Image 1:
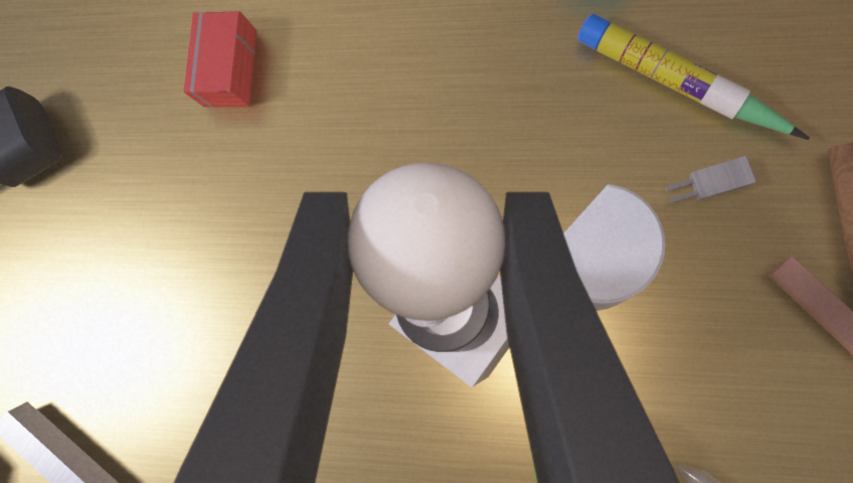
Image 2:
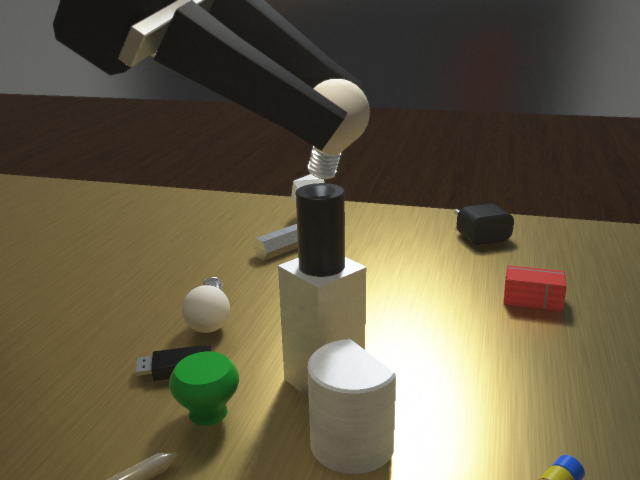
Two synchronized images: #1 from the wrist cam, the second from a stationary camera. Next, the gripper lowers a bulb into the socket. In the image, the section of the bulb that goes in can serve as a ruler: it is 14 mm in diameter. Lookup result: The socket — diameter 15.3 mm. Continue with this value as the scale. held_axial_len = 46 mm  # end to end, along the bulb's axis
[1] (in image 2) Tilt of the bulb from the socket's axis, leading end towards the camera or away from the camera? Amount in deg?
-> 13° away
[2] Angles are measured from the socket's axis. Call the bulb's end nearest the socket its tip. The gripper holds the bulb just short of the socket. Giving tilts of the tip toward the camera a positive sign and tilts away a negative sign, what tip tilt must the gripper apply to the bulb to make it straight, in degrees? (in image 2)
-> +13°
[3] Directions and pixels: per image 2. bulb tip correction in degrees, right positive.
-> 14
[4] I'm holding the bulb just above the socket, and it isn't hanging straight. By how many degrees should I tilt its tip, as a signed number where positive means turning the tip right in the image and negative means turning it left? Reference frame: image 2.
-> 14°
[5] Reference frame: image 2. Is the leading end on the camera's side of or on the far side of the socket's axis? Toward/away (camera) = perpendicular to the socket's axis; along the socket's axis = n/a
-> Far side
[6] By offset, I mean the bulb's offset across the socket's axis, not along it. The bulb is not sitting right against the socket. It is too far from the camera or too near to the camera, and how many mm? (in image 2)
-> Too far from the camera, by 2.2 mm.
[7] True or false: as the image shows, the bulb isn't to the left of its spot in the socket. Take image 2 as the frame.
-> True
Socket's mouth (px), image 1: (441, 303)
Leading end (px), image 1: (426, 300)
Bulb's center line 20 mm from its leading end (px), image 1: (426, 265)
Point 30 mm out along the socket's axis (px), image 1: (420, 293)
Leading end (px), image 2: (321, 171)
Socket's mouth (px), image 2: (320, 190)
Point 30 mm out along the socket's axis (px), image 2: (318, 129)
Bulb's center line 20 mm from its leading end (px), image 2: (330, 135)
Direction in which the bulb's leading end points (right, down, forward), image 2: [-0.22, 0.78, 0.59]
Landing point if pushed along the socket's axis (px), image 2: (321, 189)
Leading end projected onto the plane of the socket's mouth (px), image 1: (432, 302)
